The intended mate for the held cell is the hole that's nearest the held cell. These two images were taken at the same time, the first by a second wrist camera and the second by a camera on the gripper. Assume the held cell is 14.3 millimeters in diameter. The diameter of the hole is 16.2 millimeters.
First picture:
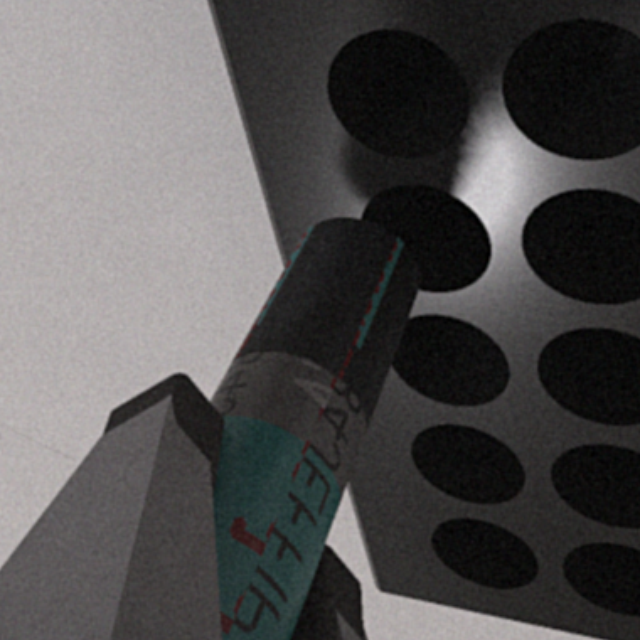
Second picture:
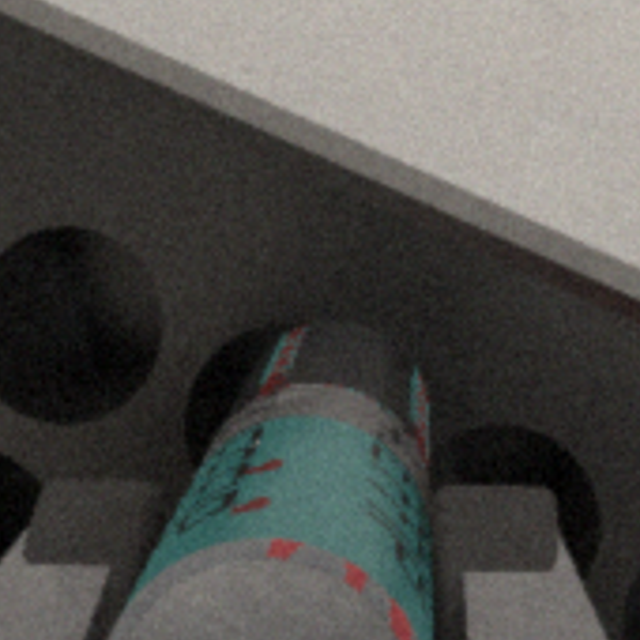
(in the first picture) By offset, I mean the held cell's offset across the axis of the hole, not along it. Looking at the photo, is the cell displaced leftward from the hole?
Yes
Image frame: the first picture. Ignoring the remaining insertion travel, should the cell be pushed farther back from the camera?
Yes.
